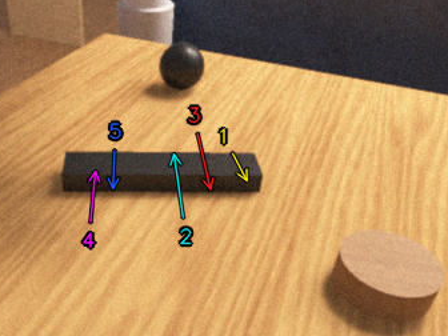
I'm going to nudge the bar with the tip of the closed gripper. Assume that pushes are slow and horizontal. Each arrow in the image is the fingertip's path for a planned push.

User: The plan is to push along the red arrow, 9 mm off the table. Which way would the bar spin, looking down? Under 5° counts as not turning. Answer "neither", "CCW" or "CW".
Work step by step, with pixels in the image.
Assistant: The push goes from (197, 133) to (210, 189).
In the image, it goes mostly down.
The center of mass is at (161, 171).
The push's line passes right of the center of mass.
Pushing down, right of the center of mass, turns it clockwise.
Answer: CW
